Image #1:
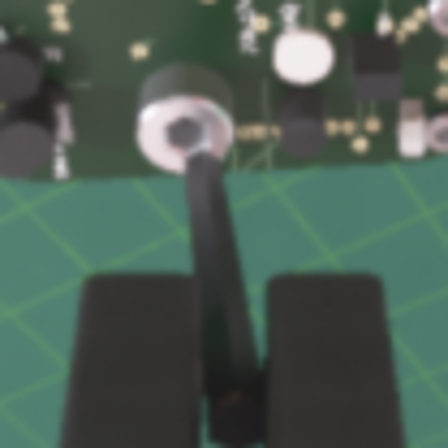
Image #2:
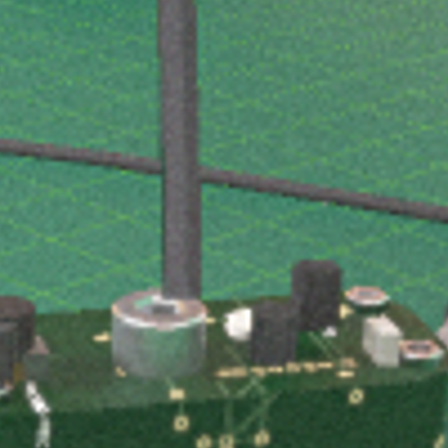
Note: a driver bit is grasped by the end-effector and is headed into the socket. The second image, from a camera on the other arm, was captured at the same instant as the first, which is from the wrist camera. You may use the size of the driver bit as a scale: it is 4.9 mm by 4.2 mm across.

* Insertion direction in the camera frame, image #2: [0.03, 0.90, 0.43]
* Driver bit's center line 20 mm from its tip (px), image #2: (179, 129)
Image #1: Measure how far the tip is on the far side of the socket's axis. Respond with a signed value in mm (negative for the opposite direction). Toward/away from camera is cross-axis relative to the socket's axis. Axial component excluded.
2.8
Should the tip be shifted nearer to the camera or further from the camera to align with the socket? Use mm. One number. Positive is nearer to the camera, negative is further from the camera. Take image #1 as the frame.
2.8
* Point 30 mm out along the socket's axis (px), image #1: (179, 329)
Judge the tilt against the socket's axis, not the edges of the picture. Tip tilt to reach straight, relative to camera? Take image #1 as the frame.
26° toward the camera.
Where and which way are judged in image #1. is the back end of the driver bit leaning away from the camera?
no
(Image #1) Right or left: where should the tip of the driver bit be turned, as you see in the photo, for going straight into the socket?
right
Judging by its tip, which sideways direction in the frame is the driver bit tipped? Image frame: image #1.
Left
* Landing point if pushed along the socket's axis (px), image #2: (181, 315)
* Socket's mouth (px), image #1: (185, 137)
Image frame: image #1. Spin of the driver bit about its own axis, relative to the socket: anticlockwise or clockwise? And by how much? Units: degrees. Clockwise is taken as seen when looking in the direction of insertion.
Hard to tell from this view: probably between 23 deg clockwise and 8 deg anticlockwise. I'd look again from closer, or from another side.
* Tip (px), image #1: (201, 167)
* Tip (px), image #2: (182, 299)
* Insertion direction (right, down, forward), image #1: [-0.01, -0.69, 0.72]
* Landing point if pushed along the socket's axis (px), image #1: (202, 156)
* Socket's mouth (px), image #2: (160, 306)
